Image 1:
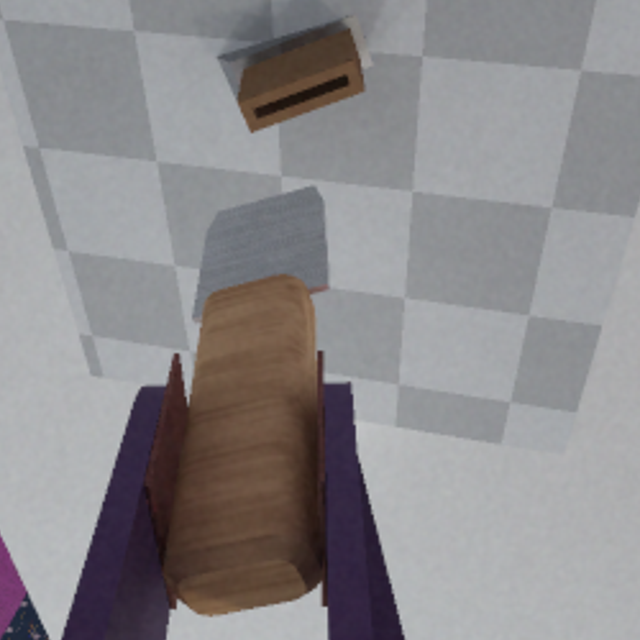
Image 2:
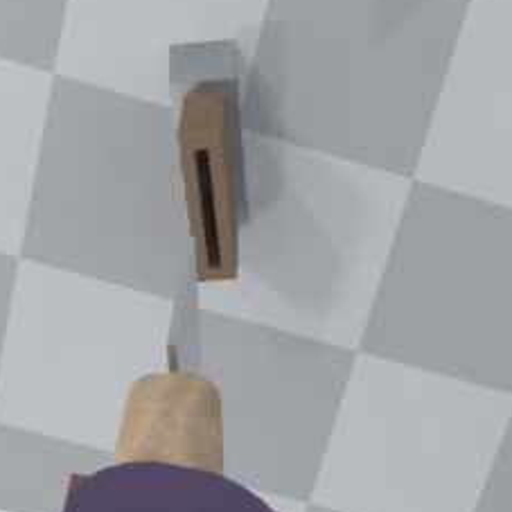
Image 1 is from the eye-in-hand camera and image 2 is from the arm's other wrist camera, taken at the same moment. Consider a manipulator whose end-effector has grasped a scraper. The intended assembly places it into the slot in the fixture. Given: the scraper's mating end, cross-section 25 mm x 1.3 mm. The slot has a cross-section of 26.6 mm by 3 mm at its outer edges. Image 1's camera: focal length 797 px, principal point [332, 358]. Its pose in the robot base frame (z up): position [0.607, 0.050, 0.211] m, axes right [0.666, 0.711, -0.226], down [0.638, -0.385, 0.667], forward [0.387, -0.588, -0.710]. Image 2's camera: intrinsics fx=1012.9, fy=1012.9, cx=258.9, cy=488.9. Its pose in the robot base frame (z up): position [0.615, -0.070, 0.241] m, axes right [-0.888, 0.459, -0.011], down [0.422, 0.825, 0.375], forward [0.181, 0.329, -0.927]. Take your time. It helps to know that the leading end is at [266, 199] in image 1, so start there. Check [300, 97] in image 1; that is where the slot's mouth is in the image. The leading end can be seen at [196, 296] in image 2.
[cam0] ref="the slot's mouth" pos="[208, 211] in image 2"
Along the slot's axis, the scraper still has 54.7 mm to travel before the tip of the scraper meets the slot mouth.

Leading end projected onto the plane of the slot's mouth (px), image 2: [206, 177]
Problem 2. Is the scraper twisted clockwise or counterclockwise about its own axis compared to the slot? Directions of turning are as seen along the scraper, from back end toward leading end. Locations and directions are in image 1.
Clockwise
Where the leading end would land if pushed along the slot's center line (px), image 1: [275, 105]
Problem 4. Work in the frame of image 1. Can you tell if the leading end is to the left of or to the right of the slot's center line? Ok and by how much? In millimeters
6.7 mm left
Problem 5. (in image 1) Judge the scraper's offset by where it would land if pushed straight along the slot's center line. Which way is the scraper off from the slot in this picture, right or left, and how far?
Left, 6.7 mm
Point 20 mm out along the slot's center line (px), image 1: [300, 126]
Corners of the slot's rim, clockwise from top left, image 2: [194, 149], [208, 148], [221, 267], [208, 268]
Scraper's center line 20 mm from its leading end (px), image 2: [187, 357]
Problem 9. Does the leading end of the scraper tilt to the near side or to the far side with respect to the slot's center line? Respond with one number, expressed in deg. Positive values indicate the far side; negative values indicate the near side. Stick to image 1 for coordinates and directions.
-2
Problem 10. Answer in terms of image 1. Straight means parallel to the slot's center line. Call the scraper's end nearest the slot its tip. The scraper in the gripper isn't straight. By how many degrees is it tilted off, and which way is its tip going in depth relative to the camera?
2°, tip toward the camera
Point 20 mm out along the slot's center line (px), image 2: [205, 250]
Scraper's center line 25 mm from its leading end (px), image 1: [262, 263]
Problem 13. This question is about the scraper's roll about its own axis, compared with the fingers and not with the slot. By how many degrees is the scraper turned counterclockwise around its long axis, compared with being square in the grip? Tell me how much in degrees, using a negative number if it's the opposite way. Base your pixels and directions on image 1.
16
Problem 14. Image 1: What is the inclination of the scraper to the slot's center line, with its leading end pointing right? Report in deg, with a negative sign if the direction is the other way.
-1
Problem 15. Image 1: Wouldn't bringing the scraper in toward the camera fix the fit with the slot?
Yes
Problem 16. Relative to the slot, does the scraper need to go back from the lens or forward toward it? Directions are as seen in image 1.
Forward toward the lens, 2.8 mm.
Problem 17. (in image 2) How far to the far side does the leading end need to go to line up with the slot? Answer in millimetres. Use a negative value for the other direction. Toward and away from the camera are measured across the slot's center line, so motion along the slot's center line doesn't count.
7.2
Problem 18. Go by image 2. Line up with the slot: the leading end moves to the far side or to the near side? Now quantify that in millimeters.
7.2 mm to the far side
